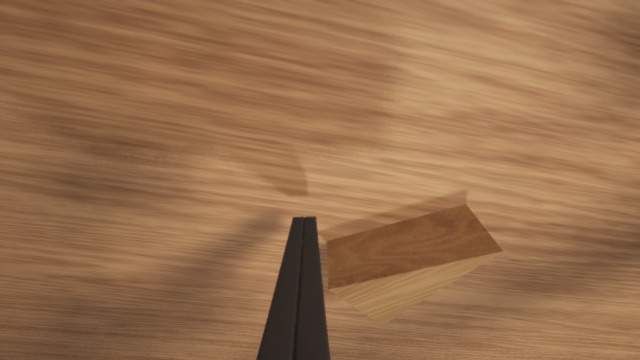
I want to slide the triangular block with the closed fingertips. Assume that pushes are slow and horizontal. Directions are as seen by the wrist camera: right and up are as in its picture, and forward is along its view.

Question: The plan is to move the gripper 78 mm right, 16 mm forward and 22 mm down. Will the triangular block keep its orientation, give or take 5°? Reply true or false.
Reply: false
